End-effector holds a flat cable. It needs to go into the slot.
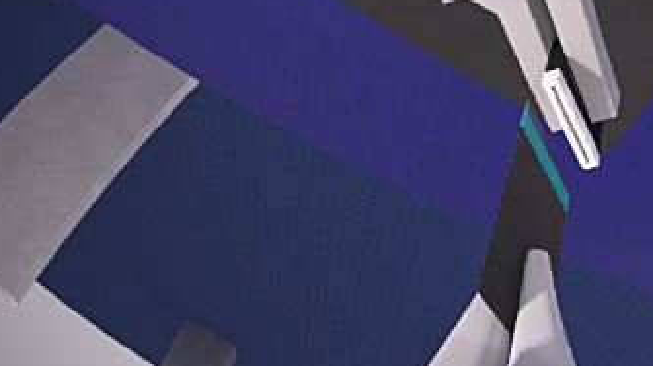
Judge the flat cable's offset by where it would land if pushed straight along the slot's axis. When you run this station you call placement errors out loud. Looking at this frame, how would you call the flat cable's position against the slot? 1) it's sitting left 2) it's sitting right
1
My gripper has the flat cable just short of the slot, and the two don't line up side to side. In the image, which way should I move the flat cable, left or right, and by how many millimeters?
Right, 5 mm
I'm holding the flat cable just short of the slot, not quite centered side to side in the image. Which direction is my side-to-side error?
Leftward.
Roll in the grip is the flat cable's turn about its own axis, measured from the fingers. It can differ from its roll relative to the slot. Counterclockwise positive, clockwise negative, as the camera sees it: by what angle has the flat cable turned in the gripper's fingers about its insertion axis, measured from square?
16°
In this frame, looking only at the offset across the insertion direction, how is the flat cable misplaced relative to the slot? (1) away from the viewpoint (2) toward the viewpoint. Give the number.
2
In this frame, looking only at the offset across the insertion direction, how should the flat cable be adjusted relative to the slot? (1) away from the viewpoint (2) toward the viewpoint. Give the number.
1
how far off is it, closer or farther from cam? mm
closer, 7 mm
